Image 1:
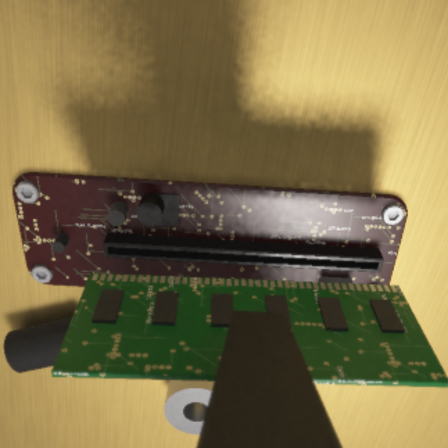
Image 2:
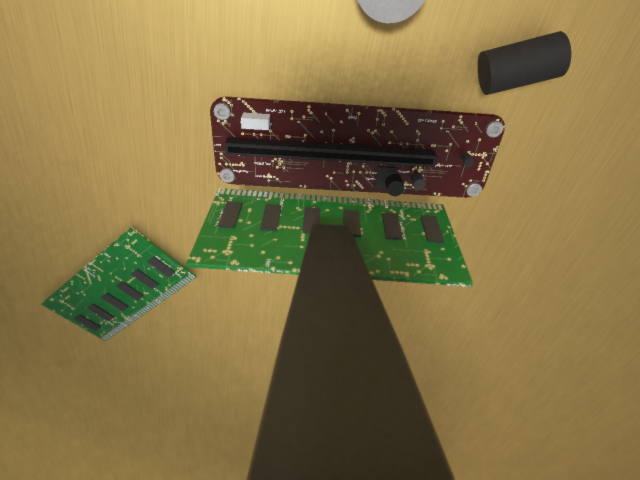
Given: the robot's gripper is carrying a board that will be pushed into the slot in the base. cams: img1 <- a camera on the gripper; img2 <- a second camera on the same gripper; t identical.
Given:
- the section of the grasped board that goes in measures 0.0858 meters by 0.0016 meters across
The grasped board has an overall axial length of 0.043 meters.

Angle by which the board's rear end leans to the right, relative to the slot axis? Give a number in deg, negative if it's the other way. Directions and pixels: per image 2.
-2
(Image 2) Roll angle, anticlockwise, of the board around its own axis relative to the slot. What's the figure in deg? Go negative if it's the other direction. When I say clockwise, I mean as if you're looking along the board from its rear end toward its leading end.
0
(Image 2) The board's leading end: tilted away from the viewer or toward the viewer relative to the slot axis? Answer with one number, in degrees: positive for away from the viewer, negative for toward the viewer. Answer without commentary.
-2
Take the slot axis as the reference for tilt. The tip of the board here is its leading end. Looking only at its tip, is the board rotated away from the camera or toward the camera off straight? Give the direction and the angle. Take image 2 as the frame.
Toward the camera, 2°
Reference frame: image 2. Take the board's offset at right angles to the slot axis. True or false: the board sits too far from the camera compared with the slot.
True
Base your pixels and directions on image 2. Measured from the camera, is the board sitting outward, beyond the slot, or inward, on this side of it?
Outward
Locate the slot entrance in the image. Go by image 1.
(244, 258)
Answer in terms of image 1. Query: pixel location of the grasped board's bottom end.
(247, 281)
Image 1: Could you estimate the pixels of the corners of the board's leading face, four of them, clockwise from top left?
(97, 273), (391, 284), (390, 289), (98, 278)
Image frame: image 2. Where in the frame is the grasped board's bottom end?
(331, 197)
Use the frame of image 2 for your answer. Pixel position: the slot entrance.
(331, 155)
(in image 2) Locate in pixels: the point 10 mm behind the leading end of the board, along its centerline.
(331, 212)
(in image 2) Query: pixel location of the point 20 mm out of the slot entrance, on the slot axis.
(333, 178)
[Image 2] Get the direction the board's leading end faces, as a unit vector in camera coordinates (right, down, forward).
[0.03, -0.63, 0.78]
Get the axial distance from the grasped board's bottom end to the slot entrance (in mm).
24.1
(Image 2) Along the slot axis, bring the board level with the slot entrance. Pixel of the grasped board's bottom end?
(329, 168)
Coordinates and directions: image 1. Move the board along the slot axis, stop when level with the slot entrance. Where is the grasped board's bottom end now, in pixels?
(246, 241)
